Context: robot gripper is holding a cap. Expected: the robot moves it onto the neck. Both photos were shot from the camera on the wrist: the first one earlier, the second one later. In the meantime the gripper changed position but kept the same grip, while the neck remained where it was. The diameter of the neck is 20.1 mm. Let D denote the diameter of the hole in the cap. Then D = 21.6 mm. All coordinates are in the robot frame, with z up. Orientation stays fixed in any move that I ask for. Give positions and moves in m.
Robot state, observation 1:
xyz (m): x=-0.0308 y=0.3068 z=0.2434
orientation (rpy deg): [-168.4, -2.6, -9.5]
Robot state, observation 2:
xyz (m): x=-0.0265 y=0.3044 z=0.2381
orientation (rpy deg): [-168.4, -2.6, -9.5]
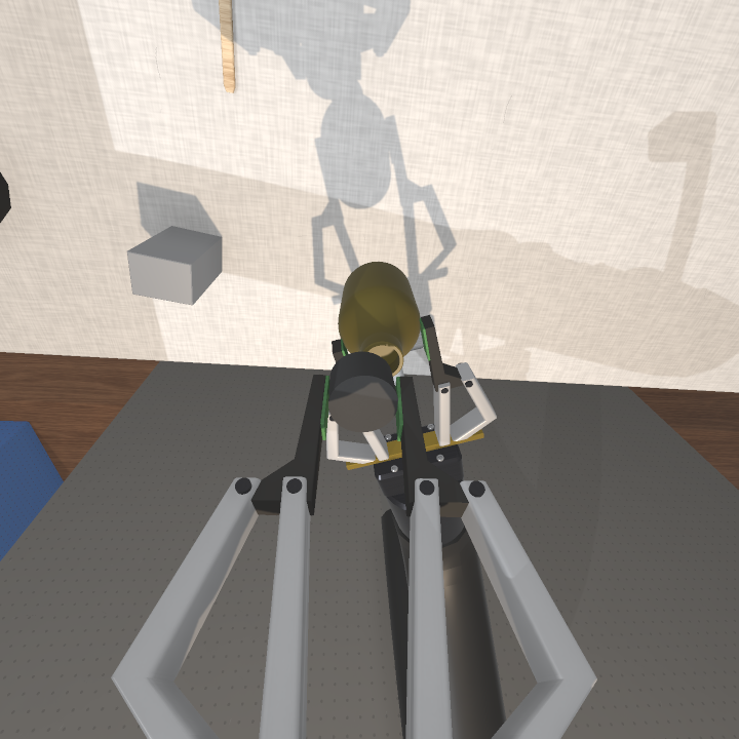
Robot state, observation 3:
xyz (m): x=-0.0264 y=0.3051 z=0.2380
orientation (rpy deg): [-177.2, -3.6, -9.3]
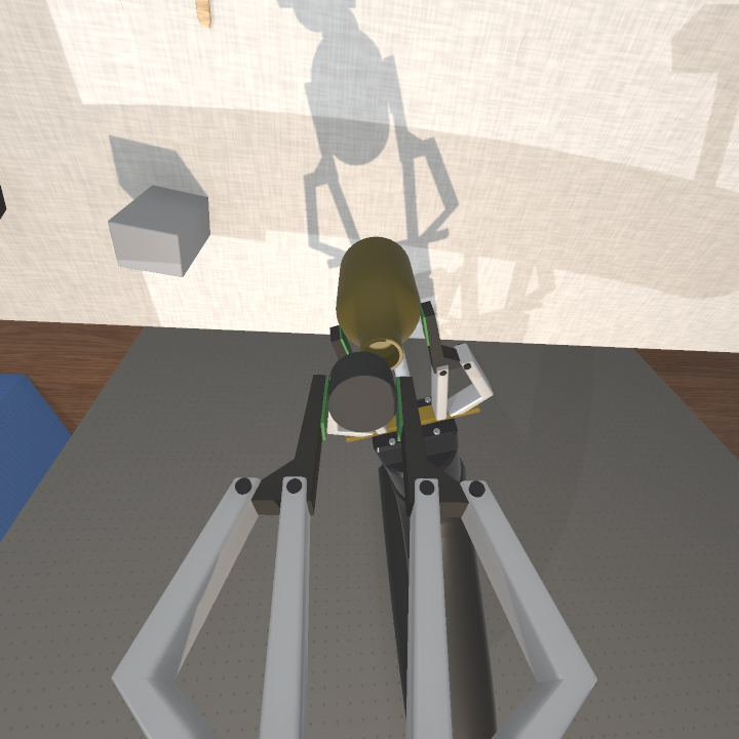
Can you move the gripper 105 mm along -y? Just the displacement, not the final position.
x=0.0000 y=-0.1050 z=0.0000

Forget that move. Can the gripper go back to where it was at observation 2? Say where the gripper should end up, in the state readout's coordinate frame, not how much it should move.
x=-0.0265 y=0.3044 z=0.2381
